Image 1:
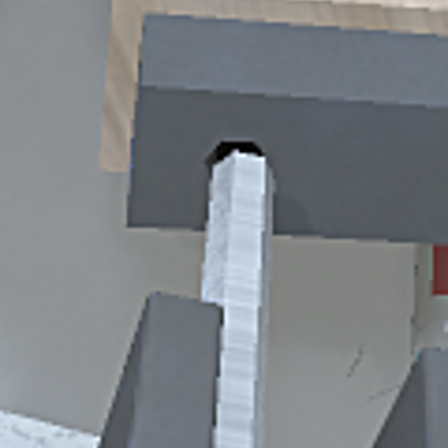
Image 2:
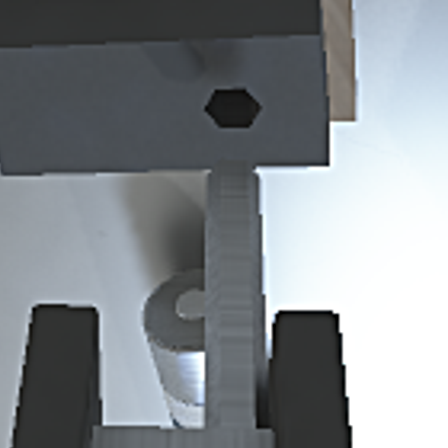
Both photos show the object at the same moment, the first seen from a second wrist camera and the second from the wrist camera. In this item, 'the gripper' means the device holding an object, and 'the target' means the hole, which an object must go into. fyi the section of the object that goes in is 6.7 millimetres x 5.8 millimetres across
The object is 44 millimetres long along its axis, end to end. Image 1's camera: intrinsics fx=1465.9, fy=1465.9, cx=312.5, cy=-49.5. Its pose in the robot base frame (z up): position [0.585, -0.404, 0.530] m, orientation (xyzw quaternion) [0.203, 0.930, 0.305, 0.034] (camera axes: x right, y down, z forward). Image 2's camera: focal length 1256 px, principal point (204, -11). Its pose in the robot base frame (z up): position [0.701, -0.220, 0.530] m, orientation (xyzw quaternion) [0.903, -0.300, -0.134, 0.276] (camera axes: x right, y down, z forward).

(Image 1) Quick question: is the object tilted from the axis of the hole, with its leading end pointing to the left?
No
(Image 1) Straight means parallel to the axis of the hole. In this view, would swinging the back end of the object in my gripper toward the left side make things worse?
Yes
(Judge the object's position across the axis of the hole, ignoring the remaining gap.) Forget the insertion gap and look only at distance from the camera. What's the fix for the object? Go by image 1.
Move it away from the camera.
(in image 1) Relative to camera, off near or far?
Near
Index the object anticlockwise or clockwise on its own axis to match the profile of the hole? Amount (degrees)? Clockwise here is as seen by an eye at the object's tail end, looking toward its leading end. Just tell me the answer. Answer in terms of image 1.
7.9° anticlockwise
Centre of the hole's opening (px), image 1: (236, 163)
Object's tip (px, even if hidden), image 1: (243, 171)
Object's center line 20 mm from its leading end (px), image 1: (234, 316)
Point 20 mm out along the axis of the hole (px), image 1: (239, 300)
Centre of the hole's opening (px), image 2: (232, 108)
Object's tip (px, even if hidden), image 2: (233, 174)
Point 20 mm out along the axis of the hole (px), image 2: (222, 223)
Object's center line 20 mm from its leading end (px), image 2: (234, 298)
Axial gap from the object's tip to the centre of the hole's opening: 6.6 mm
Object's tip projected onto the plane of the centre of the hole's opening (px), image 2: (235, 138)
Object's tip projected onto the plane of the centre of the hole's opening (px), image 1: (242, 129)
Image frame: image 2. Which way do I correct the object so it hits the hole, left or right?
left
